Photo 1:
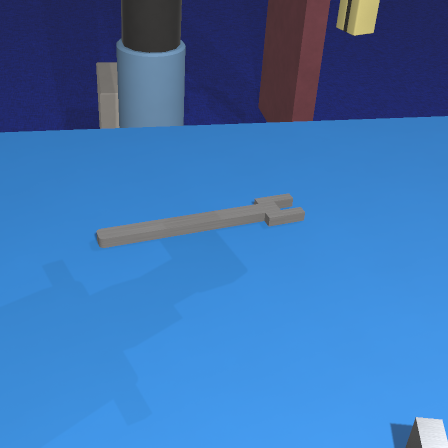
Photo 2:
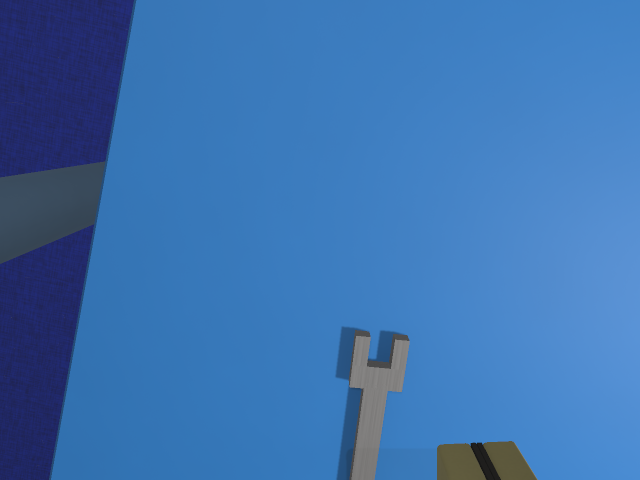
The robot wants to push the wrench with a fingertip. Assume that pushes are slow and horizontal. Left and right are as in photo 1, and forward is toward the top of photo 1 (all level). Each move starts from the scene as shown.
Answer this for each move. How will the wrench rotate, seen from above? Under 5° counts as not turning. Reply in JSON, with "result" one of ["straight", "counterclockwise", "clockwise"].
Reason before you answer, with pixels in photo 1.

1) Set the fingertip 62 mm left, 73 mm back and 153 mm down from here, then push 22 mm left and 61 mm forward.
Center of mass: [211, 220]
Path: [257, 250] to [228, 207]
Looking along the push, its line passes 21 mm right of the center of mass.
Pushing on the right turns it counterclockwise.
Answer: {"result": "counterclockwise"}

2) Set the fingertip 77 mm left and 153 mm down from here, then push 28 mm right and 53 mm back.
Center of mass: [211, 220]
Path: [237, 199] to [273, 236]
Looking along the push, its line passes 35 mm left of the center of mass.
Pushing on the left turns it clockwise.
Answer: {"result": "clockwise"}

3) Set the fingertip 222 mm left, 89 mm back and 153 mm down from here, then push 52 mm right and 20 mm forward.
Center of mass: [211, 220]
Path: [46, 254] to [119, 241]
Looking along the push, its line passes 8 mm right of the center of mass.
The fingertip meets that side 35° from head-on, so it slides along it, and the force ends up near the center of mass.
Answer: {"result": "straight"}

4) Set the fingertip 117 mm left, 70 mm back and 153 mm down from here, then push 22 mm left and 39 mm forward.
Center of mass: [211, 220]
Path: [186, 245] to [162, 216]
Looking along the push, its line passes 34 mm left of the center of mass.
Pushing on the left turns it clockwise.
Answer: {"result": "clockwise"}

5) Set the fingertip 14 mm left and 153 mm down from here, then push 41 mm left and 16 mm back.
Center of mass: [211, 220]
Path: [308, 204] to [262, 211]
Looking along the push, its line passes 1 mm right of the center of mass.
That leaves almost no lever to turn it.
Answer: {"result": "straight"}
